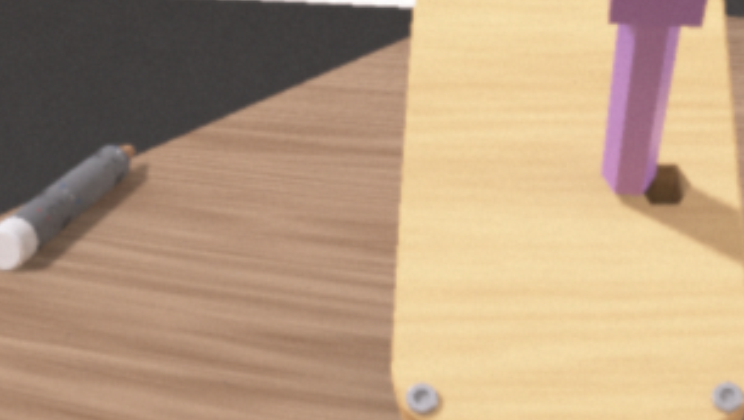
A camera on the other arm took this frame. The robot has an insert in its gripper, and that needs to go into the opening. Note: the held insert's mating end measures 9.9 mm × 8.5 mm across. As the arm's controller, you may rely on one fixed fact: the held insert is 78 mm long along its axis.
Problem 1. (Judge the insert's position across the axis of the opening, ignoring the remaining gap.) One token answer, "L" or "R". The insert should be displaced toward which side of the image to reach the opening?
R
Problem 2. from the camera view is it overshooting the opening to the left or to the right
to the left
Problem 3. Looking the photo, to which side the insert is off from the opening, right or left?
Left
